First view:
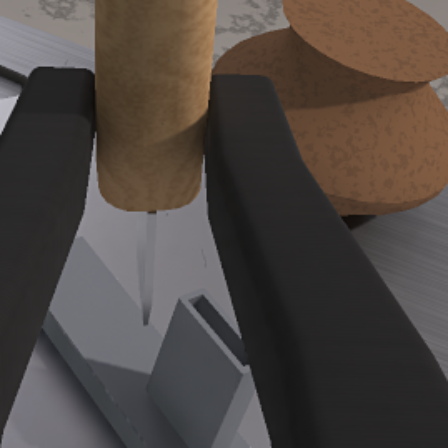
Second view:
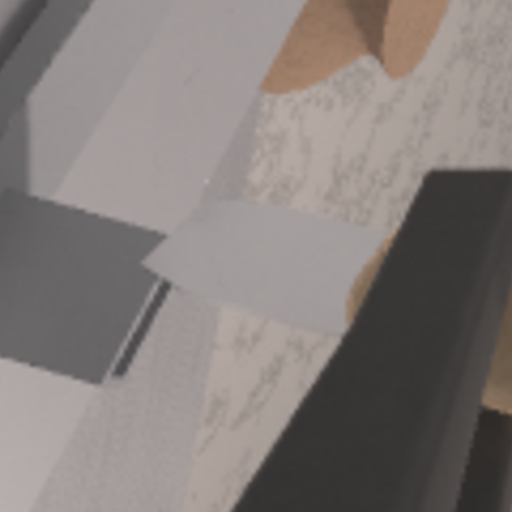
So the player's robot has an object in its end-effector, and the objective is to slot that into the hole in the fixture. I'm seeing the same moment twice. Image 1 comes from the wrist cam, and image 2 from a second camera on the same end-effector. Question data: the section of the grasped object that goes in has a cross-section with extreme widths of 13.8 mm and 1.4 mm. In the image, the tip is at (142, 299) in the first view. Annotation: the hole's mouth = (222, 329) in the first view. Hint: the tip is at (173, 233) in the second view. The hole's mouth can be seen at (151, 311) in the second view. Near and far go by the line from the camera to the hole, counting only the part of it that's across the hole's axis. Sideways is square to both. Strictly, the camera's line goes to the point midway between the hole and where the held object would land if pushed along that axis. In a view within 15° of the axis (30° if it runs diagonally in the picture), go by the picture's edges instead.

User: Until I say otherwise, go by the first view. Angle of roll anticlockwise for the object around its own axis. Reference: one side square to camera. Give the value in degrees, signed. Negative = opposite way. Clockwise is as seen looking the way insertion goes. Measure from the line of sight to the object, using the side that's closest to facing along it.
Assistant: 7
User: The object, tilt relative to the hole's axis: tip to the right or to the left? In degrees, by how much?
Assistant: Right, 9°
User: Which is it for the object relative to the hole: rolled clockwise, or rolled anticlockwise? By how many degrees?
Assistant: Clockwise, 29°
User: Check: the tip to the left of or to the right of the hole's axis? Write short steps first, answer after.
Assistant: Tip at (142, 299), hole at (222, 329)
Gap along the axis ≈ 3.0 mm
Pushed straight in, it lands at (138, 312)
Its miss has a component of 84.9 px to the left
Scale that way ≈ 5.92 px/mm
Offset = 84.9 / 5.92 = 14.3 mm
=> Left
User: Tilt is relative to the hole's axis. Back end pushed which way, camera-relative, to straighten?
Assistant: Away from the camera.
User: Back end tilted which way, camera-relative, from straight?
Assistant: Toward the camera.
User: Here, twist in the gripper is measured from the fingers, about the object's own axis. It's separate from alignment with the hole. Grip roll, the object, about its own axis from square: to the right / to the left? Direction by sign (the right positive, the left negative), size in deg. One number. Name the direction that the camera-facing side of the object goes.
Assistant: 7
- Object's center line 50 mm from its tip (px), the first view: (151, 79)
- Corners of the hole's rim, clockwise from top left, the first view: (187, 299), (202, 294), (259, 359), (243, 366)
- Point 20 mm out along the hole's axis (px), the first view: (256, 245)
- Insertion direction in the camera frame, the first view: [-0.23, 0.79, 0.57]
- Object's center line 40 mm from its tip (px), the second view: (456, 307)
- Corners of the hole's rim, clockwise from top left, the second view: (179, 248), (189, 252), (123, 377), (110, 376)
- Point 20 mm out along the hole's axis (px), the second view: (295, 353)
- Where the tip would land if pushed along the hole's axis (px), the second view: (151, 226)
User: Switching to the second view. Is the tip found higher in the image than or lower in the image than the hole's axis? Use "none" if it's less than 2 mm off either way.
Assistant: Higher
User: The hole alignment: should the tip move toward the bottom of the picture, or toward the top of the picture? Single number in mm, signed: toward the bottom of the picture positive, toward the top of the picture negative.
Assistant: 9.2
